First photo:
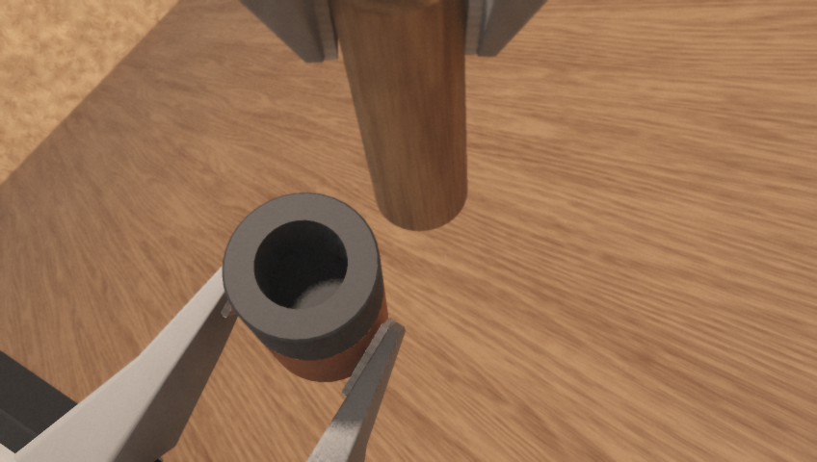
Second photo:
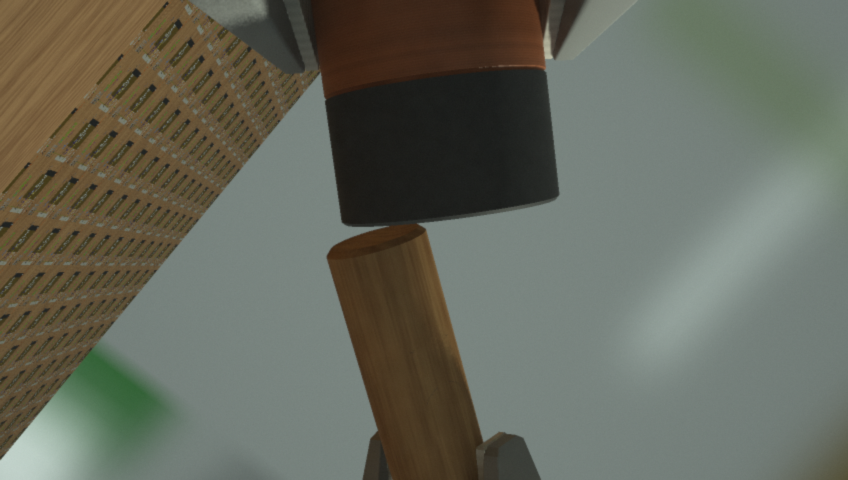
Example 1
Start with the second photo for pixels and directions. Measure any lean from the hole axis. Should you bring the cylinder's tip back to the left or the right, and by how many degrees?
The right, 8°
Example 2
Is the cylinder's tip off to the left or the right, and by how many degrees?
The left, 8°
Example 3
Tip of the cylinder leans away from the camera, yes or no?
No
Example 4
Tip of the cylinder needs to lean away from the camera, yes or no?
Yes
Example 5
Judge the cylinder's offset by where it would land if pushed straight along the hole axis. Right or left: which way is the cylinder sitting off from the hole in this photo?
left
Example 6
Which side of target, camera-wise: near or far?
Far.
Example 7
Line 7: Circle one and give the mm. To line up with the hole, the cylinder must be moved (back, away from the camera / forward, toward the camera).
Forward, toward the camera, 19 mm
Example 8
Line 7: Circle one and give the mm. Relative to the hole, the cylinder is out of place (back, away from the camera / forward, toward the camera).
Back, away from the camera, 19 mm
